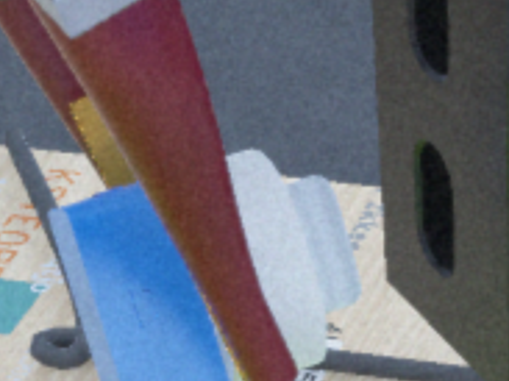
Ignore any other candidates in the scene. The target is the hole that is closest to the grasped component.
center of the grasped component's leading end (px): (338, 238)
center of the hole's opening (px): (434, 209)
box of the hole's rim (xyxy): [415, 145, 452, 272]
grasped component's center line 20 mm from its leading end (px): (223, 276)
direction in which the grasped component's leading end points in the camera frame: [0.92, -0.33, 0.21]

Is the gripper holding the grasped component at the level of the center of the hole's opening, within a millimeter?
no
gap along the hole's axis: 17.4 mm
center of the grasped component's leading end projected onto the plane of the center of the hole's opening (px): (434, 209)
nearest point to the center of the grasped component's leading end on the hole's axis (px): (338, 238)

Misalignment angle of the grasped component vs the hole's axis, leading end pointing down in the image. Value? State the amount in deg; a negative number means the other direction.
-1

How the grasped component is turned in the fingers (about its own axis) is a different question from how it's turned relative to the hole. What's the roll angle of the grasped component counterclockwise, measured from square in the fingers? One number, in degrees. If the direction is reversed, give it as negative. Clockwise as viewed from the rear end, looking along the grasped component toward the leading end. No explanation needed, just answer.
29

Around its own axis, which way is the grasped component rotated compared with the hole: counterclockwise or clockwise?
counterclockwise

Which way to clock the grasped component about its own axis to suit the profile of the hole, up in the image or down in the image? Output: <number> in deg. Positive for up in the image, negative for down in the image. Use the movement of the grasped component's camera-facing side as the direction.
-29

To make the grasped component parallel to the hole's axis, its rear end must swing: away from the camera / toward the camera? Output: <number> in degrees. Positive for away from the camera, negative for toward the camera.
-3

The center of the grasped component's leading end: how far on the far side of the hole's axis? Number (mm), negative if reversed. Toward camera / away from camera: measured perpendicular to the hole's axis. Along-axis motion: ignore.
0.0

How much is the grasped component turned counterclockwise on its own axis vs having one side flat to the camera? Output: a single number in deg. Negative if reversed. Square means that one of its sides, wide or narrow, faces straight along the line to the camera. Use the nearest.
-5
